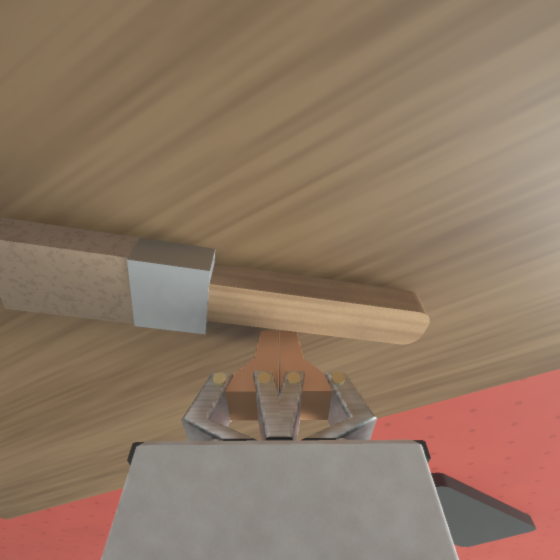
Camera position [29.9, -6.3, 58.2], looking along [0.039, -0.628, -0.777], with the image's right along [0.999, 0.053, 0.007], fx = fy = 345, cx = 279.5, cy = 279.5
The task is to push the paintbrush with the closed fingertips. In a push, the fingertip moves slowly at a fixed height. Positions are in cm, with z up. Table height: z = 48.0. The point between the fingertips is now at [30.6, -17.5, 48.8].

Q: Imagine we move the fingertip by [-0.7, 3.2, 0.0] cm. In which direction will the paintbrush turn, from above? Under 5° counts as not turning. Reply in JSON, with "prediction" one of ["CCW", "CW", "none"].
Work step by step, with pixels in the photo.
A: The push goes from [278, 346] to [264, 287].
In the photo, it goes mostly up.
The center of mass is at [205, 291].
The push's line passes right of the center of mass.
Pushing up, right of the center of mass, turns it counterclockwise.
Answer: {"prediction": "CCW"}
